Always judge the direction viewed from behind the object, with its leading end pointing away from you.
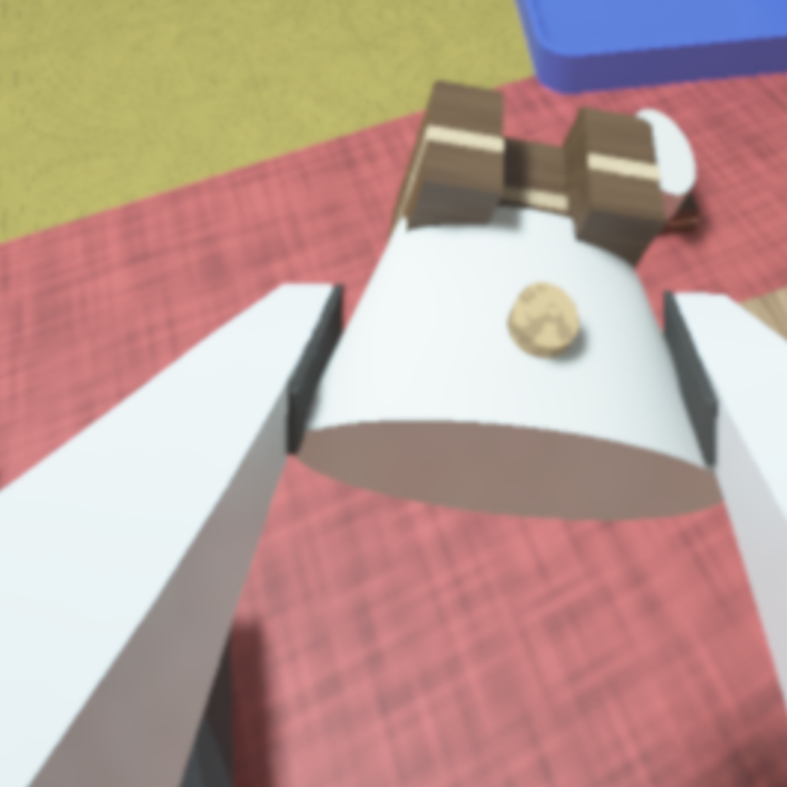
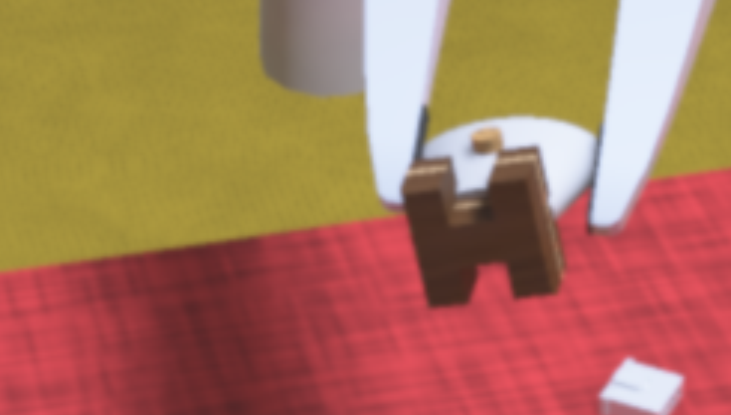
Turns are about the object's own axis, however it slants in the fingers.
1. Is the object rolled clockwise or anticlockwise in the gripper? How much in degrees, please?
clockwise, 14.1°
